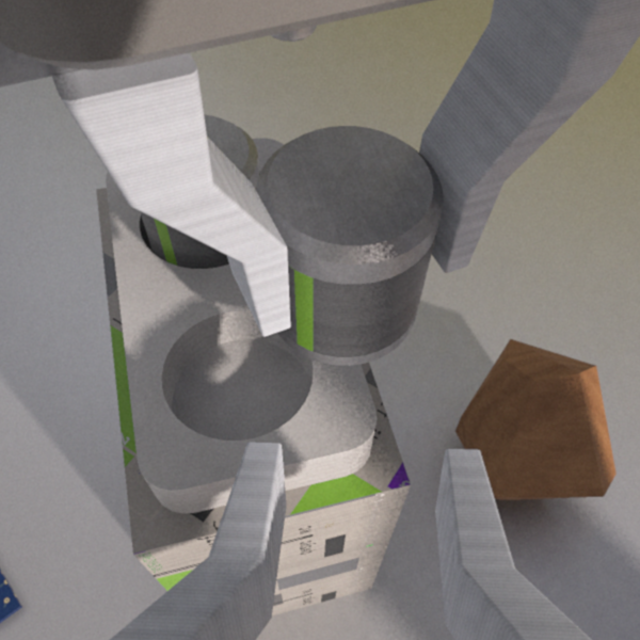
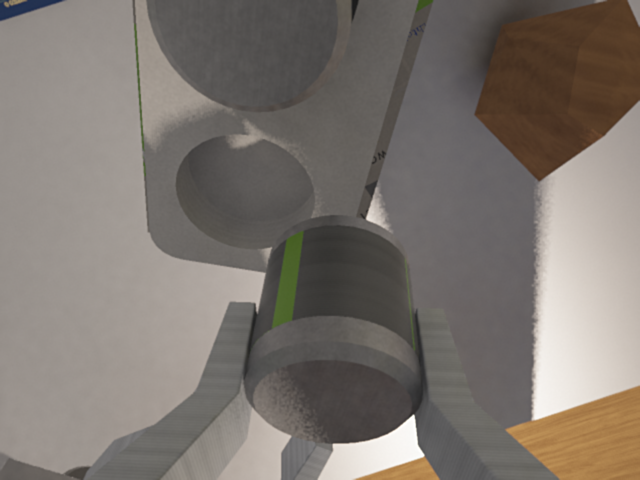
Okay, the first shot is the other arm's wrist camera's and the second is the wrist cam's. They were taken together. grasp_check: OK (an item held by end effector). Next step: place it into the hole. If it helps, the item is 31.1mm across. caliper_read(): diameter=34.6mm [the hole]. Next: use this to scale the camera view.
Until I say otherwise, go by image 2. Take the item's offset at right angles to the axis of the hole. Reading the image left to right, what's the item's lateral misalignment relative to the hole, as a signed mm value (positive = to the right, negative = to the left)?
+24 mm
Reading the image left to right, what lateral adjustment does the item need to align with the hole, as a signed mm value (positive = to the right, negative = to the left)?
-24 mm
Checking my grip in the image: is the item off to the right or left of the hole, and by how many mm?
Right, 24 mm
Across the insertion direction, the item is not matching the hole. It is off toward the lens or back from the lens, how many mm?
Back from the lens, 1 mm.
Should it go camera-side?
Yes.
